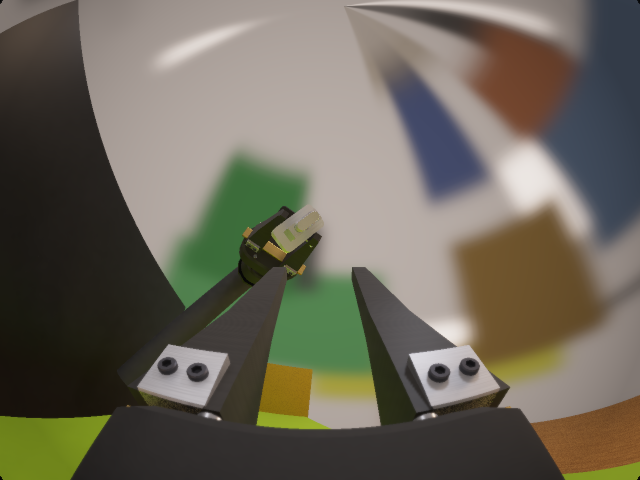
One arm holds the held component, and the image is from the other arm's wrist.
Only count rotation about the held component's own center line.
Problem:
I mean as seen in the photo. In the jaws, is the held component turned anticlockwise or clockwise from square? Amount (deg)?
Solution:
Clockwise, 18.9°

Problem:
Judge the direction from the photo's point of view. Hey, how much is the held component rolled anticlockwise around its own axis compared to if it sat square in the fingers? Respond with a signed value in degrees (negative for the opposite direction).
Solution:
-18.9

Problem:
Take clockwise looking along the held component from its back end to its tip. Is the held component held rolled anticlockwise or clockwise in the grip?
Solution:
Anticlockwise
